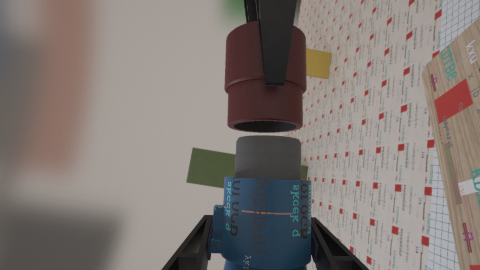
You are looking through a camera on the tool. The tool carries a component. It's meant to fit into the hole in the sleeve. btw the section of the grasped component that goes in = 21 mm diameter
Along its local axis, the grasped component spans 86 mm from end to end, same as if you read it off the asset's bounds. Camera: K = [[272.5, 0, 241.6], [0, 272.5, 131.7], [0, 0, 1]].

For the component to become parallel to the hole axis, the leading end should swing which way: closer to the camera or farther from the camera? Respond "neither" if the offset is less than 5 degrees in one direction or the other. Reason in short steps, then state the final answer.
If it were straight, the component would be seen about 82° from end-on
It's seen about 83° from end-on
Its back end leans 83 - 82 = 1° farther from the camera, so its leading end points closer to the camera
Answer: neither
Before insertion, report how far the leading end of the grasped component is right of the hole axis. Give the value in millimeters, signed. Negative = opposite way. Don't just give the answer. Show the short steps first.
Leading end at (268, 139), hole at (264, 127)
Gap along the axis ≈ 6.2 mm
Pushed straight in, it lands at (268, 121)
Its miss has a component of 3.9 px right
Scale that way ≈ 2.86 px/mm
Offset = 3.9 / 2.86 = 1.4 mm
Answer: 1.4
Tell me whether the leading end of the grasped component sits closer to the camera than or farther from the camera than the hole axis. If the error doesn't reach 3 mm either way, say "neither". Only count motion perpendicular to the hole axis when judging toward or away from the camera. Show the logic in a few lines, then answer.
Leading end at (268, 139), hole at (264, 127)
Gap along the axis ≈ 6.2 mm
Pushed straight in, it lands at (268, 121)
Its miss has a component of 6.0 px closer to the camera
Scale that way ≈ 0.54 px/mm
Offset = 6.0 / 0.54 = 11.1 mm
Answer: Closer
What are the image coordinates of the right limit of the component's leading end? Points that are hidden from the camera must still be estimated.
(299, 140)
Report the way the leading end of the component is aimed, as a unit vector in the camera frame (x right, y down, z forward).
[0.04, -0.99, 0.15]
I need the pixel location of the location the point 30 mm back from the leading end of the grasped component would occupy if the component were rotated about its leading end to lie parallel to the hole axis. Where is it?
(267, 235)
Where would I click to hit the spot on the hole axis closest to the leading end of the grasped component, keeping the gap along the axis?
(264, 143)
